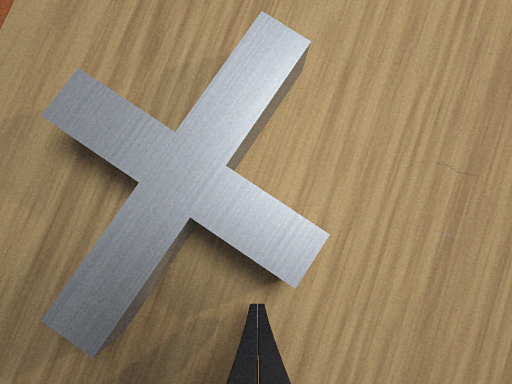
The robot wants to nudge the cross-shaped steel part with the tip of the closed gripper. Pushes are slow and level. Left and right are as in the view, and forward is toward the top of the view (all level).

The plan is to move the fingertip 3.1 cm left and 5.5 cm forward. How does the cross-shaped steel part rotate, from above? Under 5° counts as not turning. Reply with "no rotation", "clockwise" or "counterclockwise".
no rotation

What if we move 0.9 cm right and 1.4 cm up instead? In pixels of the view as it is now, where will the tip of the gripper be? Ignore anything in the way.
(283, 317)
